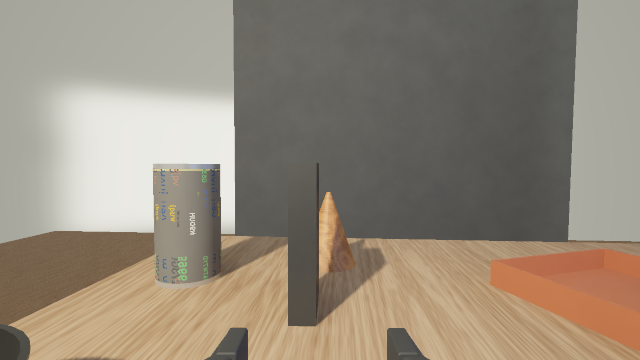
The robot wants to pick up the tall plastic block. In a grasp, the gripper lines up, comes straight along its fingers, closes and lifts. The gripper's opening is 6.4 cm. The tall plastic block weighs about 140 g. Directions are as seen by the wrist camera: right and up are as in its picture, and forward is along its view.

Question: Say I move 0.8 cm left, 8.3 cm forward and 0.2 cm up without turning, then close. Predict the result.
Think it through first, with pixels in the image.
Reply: Open fingertips: (262, 288) and (351, 288)
Their height above the table: 3.2 cm
Way in: clear.
Between the pads: nothing. They close 0.8 cm short of it.
Answer: The fingers miss it, and close on air.
